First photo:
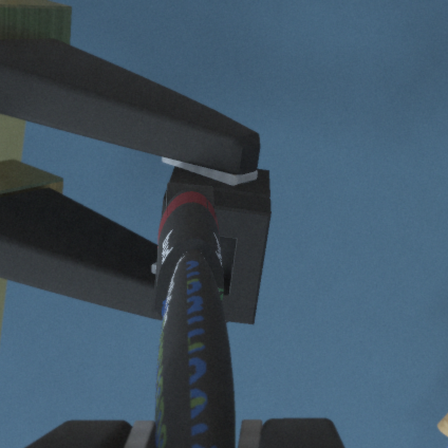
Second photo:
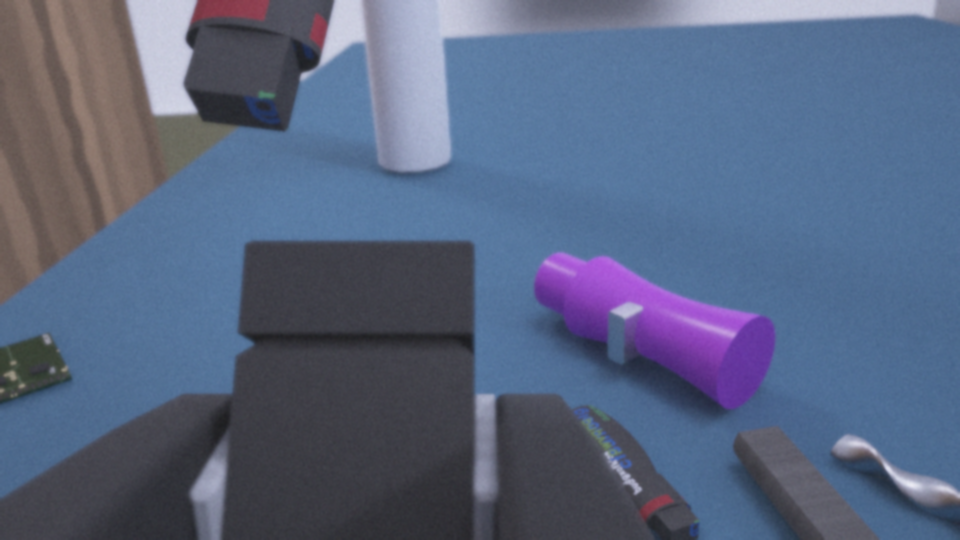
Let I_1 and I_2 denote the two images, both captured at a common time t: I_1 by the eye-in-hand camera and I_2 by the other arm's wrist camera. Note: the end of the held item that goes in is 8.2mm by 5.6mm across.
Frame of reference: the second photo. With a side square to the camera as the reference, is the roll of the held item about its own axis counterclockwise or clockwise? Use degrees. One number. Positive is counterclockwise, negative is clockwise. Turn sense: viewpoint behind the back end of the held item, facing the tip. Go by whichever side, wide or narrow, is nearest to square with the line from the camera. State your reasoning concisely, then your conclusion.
Across its tip, its midline runs from (193, 105) to (278, 116)
Square to the camera, that would run from (191, 96) to (279, 124)
So it's rolled about 22° clockwise
So: -22
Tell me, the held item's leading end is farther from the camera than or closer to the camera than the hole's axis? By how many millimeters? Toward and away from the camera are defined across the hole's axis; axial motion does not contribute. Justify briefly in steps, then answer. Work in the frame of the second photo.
The second photo: tip at (236, 111), hole at (372, 265)
The first photo: tip at (187, 212), hole at (210, 264)
Let g be the gap along the axis, d the offset away from the second photo's camera, and s the offset to the right in the second photo
s ≈ -12.8 mm
In the second photo it looks 13.5 mm out along the axis: 0.96 g - 0.27 d - 0.03 s = 13.5
In the first photo it looks -3.8 mm across the axis (right is positive): 0.97 d + 0.25 s = -3.8
Solving: g = 13.5 mm, d = -0.6 mm
So: 0.6 mm closer
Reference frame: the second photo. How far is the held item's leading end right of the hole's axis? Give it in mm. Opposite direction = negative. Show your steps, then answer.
Tip at (236, 111), hole at (372, 265)
Gap along the axis ≈ 13.5 mm
Pushed straight in, it lands at (223, 254)
Its miss has a component of 150.2 px left
Scale that way ≈ 11.7 px/mm
Offset = 150.2 / 11.7 = 12.8 mm
So: -12.8
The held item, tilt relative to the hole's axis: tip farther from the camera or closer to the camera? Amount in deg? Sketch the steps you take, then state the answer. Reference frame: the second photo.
Tip at (236, 111)
10 mm back along its center line: (261, 21)
If it were straight, that would be at (245, 13)
The difference has a component of 4.6 px farther from the camera
At about 6.02 px/mm, that's 4.6 / 6.02 = 0.8 mm
Its back end leans asin(0.8 / 10) = 5° that way, so its tip points closer to the camera
So: 5 degrees closer
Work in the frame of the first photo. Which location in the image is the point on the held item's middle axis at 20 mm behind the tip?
(190, 294)
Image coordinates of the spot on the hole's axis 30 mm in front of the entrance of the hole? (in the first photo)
(196, 362)
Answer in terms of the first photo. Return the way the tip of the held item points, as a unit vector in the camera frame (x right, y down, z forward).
[-0.13, -0.52, 0.85]
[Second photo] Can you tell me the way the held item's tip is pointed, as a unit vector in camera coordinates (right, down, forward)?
[-0.12, 0.92, -0.37]
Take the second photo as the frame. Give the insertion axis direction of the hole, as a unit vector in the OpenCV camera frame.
[0.00, 0.96, -0.27]
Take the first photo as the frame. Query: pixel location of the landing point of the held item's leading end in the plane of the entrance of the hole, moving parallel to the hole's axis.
(194, 182)
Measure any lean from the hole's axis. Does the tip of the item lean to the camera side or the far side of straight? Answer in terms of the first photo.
It leans to the camera side, by 7°.
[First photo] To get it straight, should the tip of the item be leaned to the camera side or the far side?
Lean it 7° to the far side.
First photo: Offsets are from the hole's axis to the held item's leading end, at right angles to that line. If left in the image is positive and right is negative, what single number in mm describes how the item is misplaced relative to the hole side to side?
+4.4 mm
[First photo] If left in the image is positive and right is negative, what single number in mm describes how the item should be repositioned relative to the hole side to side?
-4.4 mm
